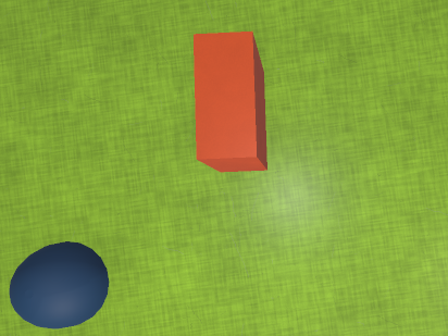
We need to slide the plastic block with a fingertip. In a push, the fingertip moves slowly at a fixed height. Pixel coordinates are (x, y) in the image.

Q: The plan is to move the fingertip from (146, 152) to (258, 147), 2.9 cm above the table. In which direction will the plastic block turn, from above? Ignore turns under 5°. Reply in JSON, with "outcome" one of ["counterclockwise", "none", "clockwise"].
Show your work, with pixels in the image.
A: In the image, it goes mostly right.
The center of mass is at (234, 109).
The push's line passes below the center of mass.
Pushing right, below the center of mass, turns it counterclockwise.
Answer: {"outcome": "counterclockwise"}
